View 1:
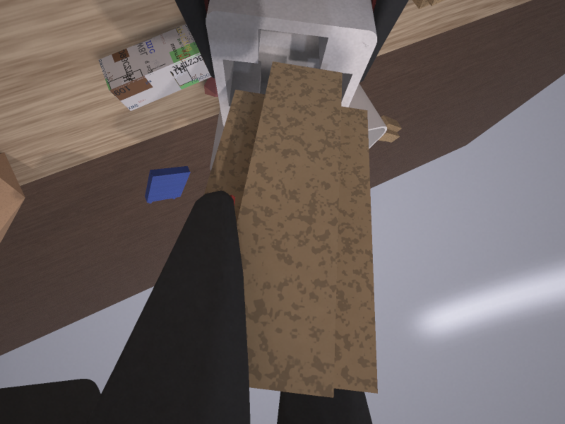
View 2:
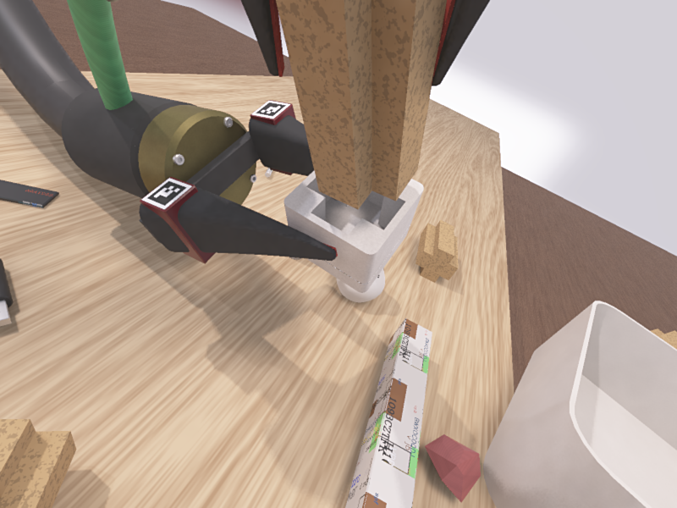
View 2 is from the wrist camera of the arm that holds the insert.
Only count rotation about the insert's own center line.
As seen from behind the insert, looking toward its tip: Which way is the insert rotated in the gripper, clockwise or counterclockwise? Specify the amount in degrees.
clockwise, 31°
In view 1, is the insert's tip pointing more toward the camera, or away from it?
away
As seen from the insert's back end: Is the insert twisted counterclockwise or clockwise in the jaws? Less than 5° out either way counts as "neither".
clockwise
